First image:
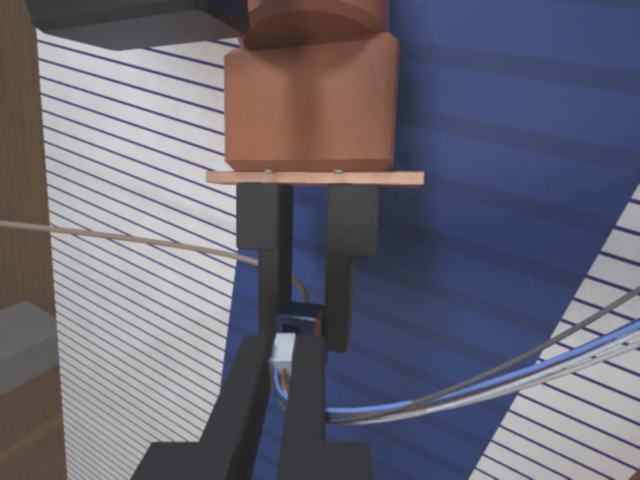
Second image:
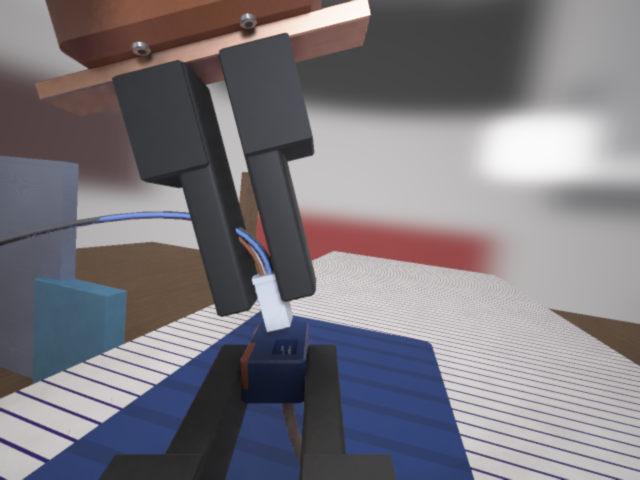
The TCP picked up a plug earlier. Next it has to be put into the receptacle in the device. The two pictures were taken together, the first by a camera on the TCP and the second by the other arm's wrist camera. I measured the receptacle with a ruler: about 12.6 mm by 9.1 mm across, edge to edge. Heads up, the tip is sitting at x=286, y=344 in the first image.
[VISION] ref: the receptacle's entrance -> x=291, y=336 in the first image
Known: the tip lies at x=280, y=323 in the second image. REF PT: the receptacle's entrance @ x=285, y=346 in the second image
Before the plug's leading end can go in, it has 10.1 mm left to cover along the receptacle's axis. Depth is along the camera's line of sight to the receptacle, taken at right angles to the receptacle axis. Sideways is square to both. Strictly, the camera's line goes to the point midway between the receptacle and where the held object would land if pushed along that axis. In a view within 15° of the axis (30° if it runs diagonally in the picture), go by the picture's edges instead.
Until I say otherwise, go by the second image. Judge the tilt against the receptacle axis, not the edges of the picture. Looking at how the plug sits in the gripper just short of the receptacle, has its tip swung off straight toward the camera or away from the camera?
Its tip has swung 4° toward the camera.
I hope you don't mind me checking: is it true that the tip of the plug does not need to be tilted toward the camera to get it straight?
Yes
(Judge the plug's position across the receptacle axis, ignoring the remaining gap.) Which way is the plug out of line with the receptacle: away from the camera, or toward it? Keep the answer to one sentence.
It is out of line toward the camera.
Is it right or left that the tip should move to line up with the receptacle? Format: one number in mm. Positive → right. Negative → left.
1.6
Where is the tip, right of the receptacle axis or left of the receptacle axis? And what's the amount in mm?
left, 1.6 mm
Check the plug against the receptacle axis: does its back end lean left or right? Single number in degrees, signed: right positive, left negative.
-13
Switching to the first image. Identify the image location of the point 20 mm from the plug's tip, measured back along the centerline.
x=280, y=375
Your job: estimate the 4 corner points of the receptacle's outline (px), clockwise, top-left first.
x=282, y=323, x=299, y=326, x=300, y=348, x=283, y=346
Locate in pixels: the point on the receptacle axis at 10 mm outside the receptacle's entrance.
x=284, y=347
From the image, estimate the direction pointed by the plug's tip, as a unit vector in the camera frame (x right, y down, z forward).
[0.01, -0.28, 0.96]
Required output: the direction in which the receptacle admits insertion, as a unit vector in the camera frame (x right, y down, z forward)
[0.24, -0.24, 0.94]
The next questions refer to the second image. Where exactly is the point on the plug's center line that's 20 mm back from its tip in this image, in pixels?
x=267, y=272
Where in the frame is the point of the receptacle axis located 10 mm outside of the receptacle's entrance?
x=285, y=321
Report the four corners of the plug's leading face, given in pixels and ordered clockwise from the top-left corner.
x=272, y=320, x=293, y=315, x=290, y=327, x=267, y=332
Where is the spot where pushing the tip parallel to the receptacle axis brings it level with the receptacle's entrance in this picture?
x=281, y=349
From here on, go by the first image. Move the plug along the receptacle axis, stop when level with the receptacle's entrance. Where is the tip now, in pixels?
x=293, y=333
